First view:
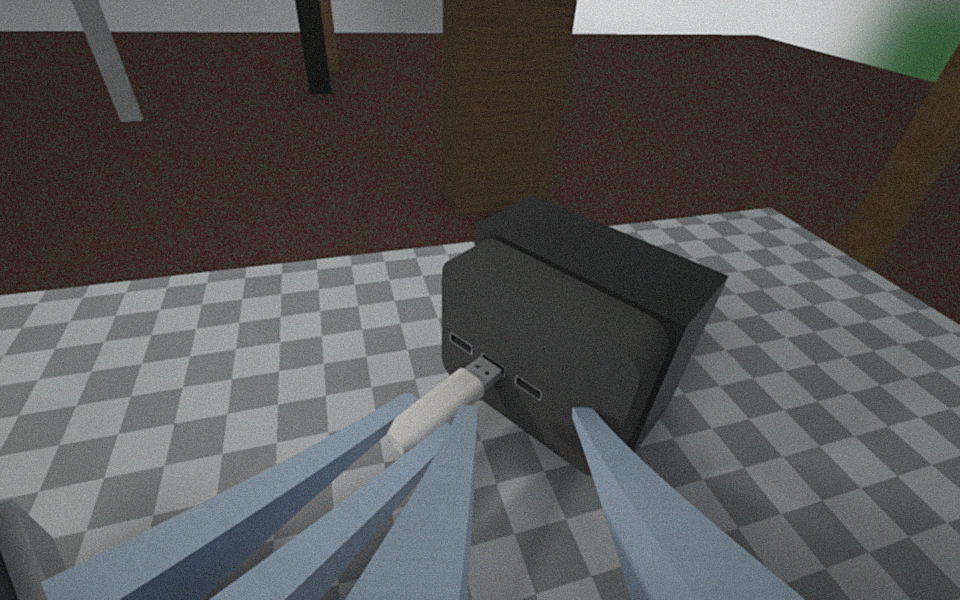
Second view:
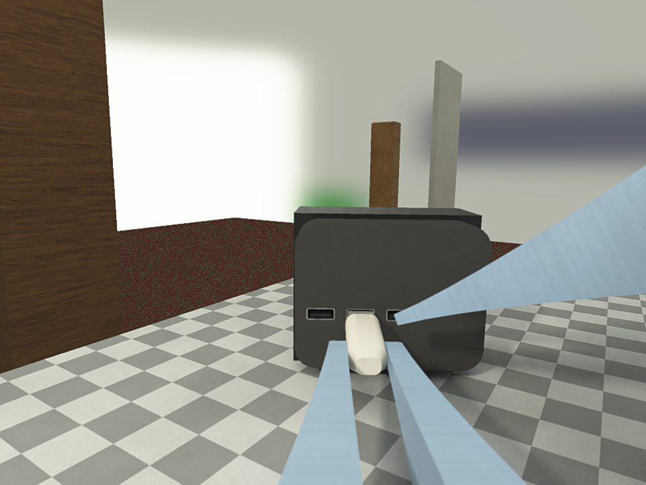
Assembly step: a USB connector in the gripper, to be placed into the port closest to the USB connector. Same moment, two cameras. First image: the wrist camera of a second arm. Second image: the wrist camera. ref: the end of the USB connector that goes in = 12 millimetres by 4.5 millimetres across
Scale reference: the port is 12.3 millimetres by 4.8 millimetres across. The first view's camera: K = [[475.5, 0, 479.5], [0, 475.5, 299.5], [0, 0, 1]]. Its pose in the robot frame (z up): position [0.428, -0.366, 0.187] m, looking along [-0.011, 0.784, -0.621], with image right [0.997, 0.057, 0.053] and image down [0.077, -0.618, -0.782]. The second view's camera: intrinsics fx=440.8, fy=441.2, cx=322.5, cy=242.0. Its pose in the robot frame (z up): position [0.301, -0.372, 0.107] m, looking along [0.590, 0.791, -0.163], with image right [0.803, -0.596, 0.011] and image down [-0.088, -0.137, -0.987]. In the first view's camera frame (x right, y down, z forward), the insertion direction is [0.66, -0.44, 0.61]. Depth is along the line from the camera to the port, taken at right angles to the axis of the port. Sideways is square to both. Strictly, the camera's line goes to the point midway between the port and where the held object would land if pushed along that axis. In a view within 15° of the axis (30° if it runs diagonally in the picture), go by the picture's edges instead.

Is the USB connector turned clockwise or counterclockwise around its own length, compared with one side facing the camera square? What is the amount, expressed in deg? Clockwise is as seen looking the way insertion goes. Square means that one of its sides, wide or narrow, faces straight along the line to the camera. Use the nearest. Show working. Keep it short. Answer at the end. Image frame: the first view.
Across its tip, its midline runs from [480, 359] to [501, 373]
Square to the camera, that would run from [482, 355] to [499, 377]
So it's rolled about 30° counterclockwise
Answer: Counterclockwise, 30 deg
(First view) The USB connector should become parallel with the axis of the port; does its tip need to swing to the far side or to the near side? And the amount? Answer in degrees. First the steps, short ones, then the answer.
If it were straight, the USB connector would be seen about 56° from end-on
It's seen about 57° from end-on
Its rear end leans 57 - 56 = 1° to the far side, so its tip points to the near side
Answer: Far side, 1 deg
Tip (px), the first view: [490, 366]
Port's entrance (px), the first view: [493, 364]
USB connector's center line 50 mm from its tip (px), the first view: [400, 439]
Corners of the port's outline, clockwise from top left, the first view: [482, 353], [504, 368], [503, 375], [481, 361]
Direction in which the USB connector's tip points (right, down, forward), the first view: [0.66, -0.44, 0.60]
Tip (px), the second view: [360, 315]
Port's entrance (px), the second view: [360, 314]
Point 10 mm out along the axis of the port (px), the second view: [361, 322]
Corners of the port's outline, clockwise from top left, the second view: [347, 309], [373, 310], [373, 319], [347, 319]
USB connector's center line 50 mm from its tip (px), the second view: [368, 363]
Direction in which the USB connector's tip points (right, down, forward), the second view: [0.03, -0.17, 0.98]
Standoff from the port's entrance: 1.4 mm
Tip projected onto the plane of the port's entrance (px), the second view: [360, 314]
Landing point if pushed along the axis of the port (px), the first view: [493, 364]
